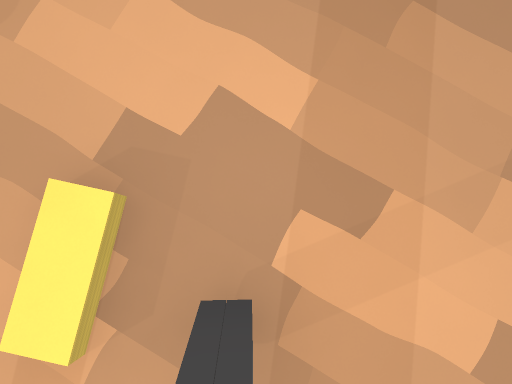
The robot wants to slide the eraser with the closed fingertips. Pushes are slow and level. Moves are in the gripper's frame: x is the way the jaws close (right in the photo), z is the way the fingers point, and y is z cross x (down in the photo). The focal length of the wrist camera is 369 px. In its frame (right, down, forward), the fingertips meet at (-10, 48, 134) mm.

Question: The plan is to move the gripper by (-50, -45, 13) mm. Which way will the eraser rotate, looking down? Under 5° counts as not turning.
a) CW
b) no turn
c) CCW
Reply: c
